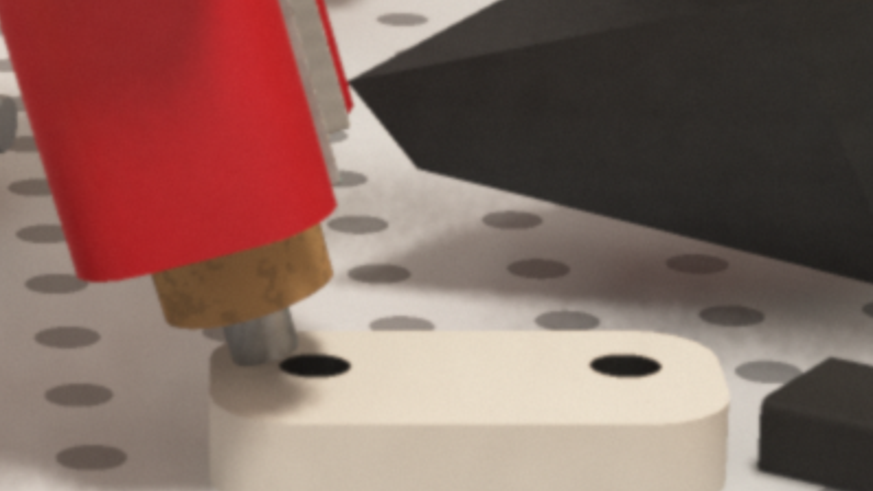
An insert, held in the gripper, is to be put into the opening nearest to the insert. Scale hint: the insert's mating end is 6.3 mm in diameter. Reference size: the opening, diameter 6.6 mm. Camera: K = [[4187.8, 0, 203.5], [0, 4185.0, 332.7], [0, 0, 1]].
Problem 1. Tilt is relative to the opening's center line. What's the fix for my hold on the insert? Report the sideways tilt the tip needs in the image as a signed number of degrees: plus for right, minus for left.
-16°
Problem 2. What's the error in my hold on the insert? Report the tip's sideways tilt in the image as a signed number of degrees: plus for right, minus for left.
16°
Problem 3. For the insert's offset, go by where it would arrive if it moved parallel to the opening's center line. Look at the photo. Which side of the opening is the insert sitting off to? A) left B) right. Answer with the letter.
A
